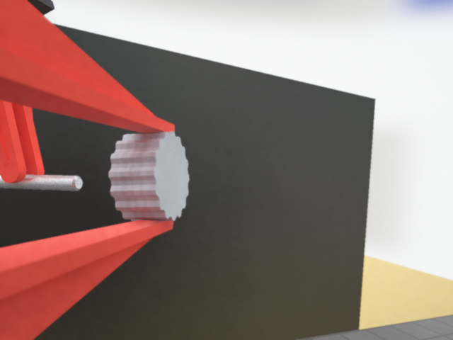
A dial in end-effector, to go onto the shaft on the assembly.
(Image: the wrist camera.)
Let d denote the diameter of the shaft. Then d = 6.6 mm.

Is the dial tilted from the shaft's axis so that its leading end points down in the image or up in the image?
down

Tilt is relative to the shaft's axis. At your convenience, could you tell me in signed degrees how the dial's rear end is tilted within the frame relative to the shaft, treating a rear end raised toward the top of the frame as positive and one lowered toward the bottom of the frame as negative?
+3°

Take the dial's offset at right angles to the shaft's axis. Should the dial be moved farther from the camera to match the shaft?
Yes

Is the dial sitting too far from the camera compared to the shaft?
No
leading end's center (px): (132, 177)
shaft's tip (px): (78, 183)
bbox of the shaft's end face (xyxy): [75, 178, 82, 188]
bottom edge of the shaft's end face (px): (78, 188)
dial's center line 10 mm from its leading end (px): (155, 176)
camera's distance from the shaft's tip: 17.3 cm
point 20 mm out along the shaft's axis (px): (119, 184)
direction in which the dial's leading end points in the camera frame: [-0.97, 0.04, 0.25]
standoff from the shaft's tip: 27.3 mm
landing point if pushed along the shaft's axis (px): (75, 175)
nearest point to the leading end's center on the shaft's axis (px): (135, 185)
